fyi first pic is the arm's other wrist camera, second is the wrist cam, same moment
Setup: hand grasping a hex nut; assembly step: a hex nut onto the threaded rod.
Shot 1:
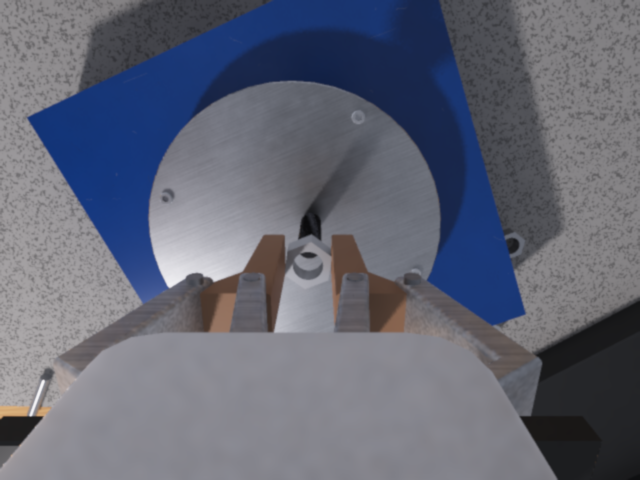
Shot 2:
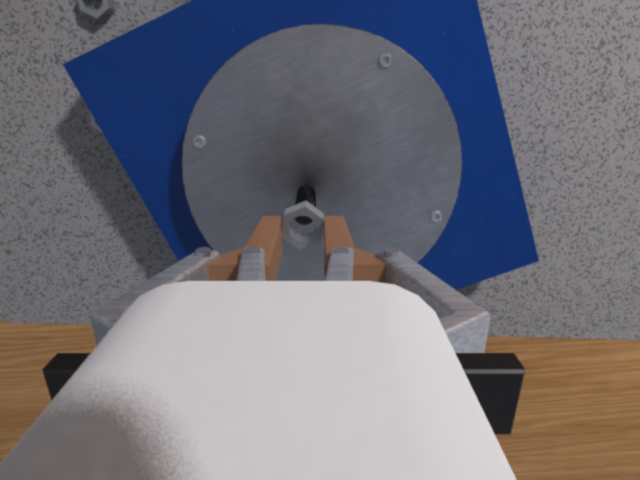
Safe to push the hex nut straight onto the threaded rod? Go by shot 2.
Yes. It's lined up and straight, so push it straight on.
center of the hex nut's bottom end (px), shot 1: x=308, y=257
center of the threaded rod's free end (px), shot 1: x=309, y=247
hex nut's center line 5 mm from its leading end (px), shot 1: x=308, y=262
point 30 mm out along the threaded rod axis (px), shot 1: x=307, y=280
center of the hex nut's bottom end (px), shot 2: x=303, y=221
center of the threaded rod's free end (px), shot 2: x=304, y=214
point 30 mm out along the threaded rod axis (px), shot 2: x=301, y=240
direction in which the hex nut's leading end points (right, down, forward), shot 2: [0.00, -0.37, 0.93]
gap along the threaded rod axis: 9.6 mm
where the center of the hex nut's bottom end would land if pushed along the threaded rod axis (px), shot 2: x=304, y=214
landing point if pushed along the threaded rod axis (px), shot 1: x=309, y=248
